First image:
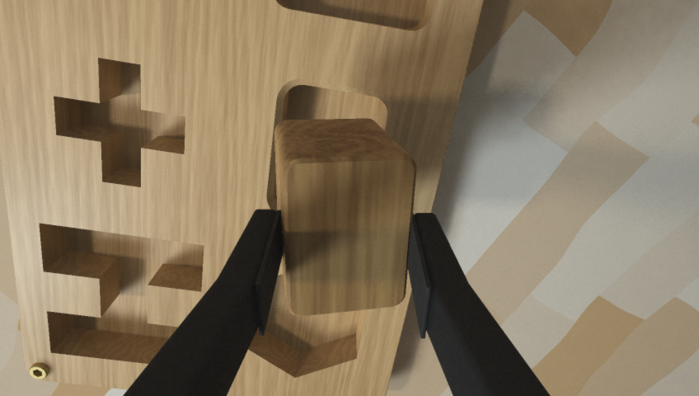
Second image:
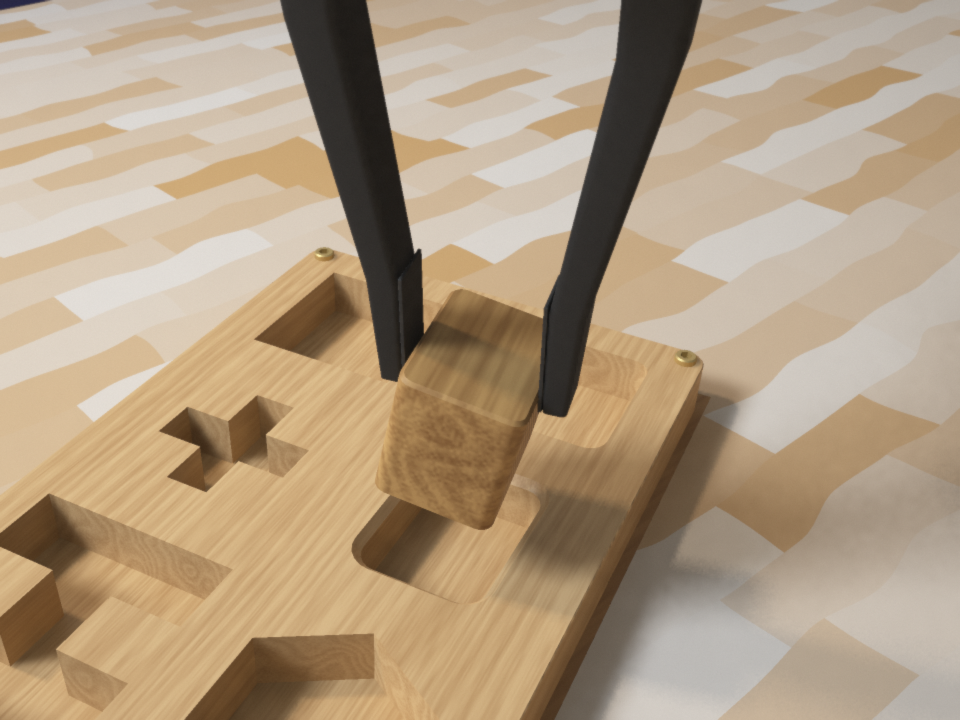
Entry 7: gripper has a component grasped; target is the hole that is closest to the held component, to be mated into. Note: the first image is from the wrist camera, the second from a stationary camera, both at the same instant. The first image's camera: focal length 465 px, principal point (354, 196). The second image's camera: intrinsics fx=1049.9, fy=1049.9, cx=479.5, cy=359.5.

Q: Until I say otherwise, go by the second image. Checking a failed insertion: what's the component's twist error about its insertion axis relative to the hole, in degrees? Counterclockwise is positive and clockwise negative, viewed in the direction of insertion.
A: 7.9°
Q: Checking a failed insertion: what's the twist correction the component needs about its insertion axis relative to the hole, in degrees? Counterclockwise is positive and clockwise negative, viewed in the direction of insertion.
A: -7.9°
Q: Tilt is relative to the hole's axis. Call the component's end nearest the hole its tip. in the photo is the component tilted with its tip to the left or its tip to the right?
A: left
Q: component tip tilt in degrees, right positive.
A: -9.9
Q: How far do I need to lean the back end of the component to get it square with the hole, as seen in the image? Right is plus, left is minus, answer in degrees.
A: -9.9°
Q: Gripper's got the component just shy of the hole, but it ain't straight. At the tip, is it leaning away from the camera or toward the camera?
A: Away
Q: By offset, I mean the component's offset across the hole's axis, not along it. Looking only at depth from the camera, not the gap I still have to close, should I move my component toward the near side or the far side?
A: Toward the far side.
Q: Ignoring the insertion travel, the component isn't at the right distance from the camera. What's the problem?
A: It's too close to the camera.
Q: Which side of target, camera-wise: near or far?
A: Near.
